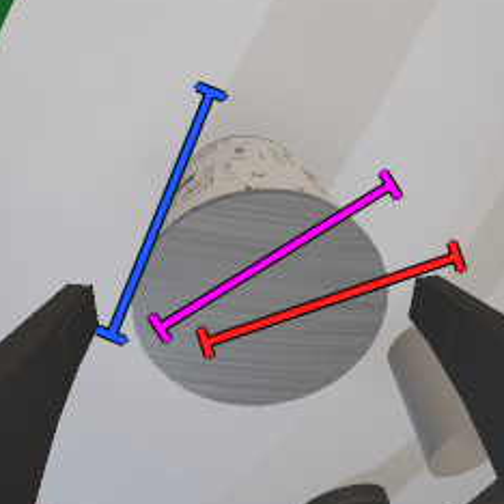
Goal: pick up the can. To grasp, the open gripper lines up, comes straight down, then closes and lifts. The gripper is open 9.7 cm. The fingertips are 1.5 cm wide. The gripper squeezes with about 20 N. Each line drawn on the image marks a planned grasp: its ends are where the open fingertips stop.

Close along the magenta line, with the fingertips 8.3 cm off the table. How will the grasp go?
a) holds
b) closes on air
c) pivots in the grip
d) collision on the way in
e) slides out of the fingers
a
